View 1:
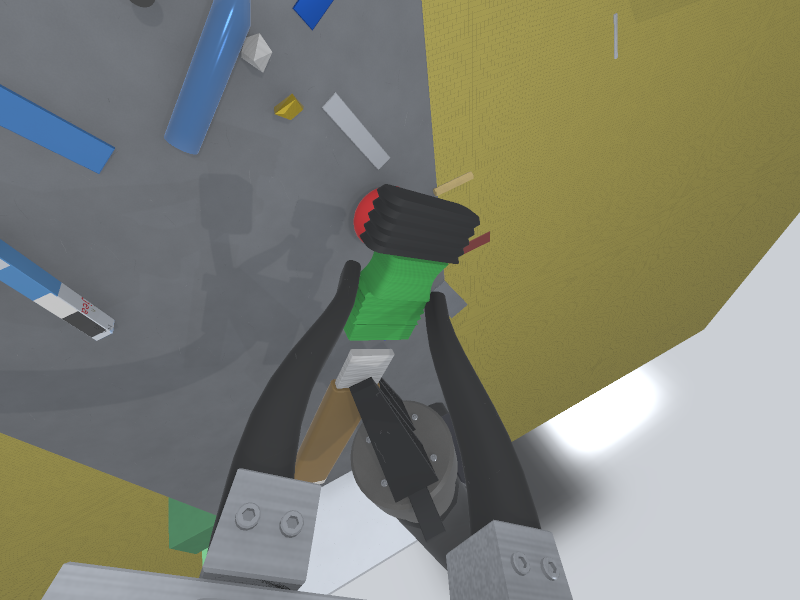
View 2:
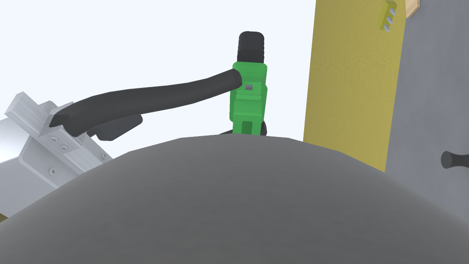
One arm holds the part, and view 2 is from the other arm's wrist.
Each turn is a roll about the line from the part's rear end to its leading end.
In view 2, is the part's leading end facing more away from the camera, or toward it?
Toward

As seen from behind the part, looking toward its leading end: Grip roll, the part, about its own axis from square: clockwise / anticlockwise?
Anticlockwise
